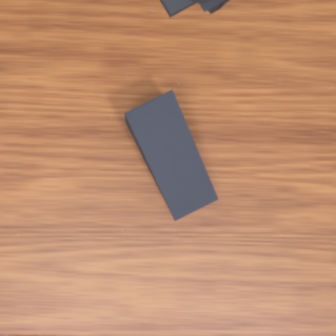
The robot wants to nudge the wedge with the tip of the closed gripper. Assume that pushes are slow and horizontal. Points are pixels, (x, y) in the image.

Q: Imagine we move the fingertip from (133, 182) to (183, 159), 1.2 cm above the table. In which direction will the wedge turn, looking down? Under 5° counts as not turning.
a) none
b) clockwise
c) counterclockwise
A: c
